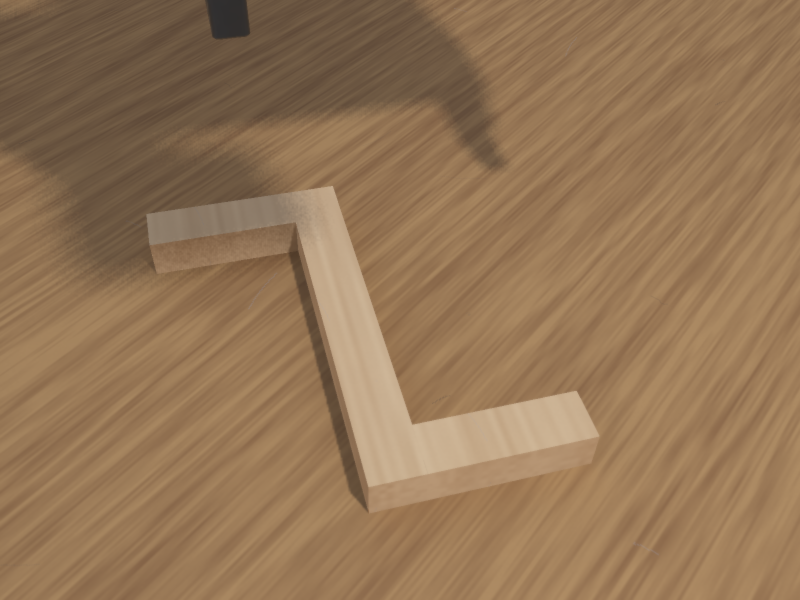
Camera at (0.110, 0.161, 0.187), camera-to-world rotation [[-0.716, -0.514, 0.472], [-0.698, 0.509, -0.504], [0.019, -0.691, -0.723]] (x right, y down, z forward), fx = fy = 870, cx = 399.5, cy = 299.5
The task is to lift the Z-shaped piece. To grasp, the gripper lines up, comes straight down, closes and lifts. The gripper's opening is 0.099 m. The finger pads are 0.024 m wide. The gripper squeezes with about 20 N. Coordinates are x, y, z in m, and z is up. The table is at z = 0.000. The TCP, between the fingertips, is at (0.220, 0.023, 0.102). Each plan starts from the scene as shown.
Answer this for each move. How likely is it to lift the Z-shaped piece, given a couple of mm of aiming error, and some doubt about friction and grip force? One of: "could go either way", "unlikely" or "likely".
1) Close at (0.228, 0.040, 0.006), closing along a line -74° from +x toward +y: likely
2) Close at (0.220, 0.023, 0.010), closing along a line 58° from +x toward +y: could go either way
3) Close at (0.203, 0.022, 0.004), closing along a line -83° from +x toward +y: unlikely
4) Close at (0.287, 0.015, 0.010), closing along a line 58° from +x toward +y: unlikely
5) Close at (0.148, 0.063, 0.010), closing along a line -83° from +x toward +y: unlikely
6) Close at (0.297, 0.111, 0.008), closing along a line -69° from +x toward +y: unlikely
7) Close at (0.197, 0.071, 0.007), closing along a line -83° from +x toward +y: likely
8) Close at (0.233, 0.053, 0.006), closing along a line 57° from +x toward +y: likely
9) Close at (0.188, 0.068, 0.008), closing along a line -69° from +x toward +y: likely
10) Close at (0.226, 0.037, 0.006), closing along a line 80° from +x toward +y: likely
